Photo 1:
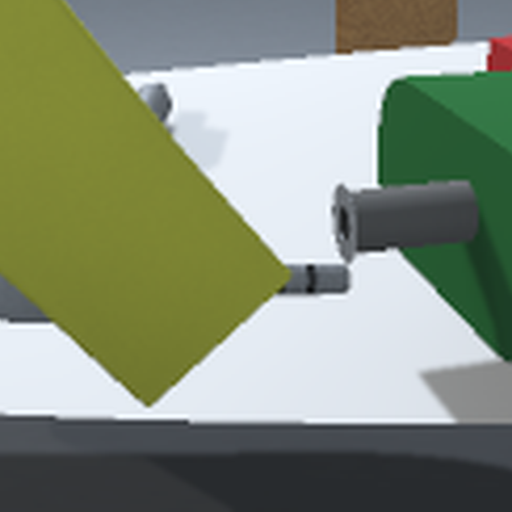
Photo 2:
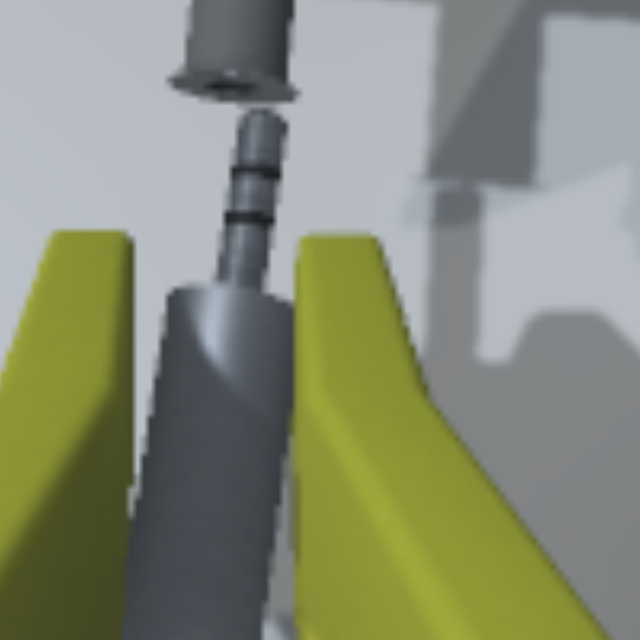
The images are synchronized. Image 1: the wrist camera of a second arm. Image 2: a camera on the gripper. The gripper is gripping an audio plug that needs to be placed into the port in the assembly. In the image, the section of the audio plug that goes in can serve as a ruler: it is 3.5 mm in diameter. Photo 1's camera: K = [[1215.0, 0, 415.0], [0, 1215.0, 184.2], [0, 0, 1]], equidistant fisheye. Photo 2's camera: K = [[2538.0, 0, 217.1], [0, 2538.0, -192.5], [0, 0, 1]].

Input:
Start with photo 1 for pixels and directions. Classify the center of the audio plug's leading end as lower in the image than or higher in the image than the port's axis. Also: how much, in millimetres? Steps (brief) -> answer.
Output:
Leading end at (348, 279), port at (344, 223)
Gap along the axis ≈ 0.3 mm
Pushed straight in, it lands at (350, 279)
Its miss has a component of 55.9 px down in the image
Scale that way ≈ 8.78 px/mm
Offset = 55.9 / 8.78 = 6.4 mm
So: 6.4 mm lower

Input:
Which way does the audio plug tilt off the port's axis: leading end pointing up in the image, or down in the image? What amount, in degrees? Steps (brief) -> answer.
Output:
Leading end at (348, 279)
10 mm back along its center line: (262, 279)
If it were straight, that would be at (262, 289)
The difference has a component of 9.9 px up in the image
At about 8.96 px/mm, that's 9.9 / 8.96 = 1.1 mm
Its rear end leans asin(1.1 / 10) = 6° that way, so its leading end points down in the image
So: 6° down
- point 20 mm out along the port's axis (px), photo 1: (171, 241)
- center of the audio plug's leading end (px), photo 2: (264, 114)
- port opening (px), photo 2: (233, 87)
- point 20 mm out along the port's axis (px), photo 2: (203, 379)
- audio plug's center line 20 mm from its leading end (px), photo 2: (224, 391)
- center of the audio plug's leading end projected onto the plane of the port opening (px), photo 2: (265, 110)

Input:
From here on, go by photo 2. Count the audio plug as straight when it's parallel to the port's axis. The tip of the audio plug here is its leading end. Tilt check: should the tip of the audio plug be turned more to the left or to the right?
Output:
left

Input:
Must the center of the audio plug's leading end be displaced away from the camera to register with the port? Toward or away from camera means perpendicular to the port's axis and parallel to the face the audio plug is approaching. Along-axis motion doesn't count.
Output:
no

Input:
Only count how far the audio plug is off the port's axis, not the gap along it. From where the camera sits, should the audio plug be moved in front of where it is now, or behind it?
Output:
in front

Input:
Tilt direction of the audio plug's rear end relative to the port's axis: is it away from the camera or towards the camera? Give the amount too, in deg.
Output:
6° towards

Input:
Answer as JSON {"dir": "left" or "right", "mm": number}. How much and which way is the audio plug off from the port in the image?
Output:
{"dir": "right", "mm": 2.4}

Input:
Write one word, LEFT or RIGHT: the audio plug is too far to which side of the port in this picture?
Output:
RIGHT
